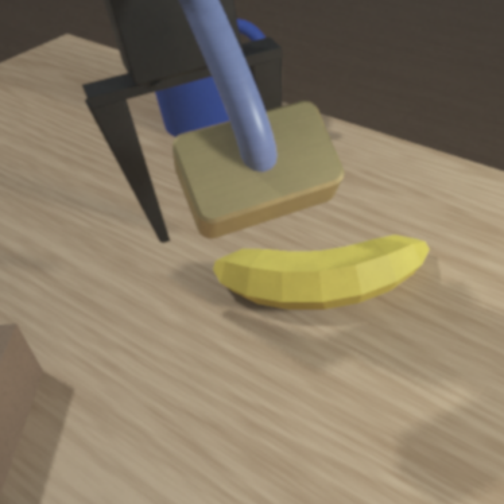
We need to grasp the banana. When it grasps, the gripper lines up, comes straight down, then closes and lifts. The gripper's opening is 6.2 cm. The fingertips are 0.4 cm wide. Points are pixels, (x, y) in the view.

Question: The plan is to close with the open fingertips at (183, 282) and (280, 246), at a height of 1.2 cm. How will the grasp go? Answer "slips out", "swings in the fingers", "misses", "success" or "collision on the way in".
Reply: slips out
